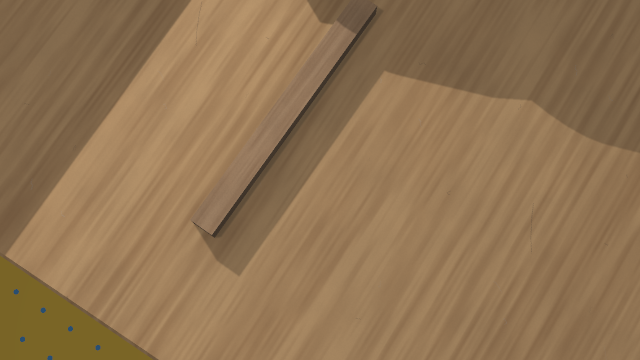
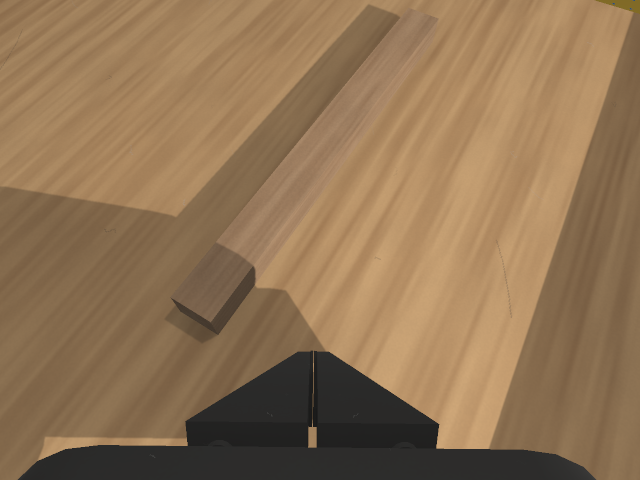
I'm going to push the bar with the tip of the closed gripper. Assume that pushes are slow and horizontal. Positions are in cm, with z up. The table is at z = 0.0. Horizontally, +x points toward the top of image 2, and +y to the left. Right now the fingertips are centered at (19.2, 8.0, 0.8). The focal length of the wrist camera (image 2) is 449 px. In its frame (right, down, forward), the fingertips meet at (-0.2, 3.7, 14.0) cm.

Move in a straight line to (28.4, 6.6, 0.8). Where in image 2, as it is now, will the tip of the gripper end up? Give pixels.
(348, 137)

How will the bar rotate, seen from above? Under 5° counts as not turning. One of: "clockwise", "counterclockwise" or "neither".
neither
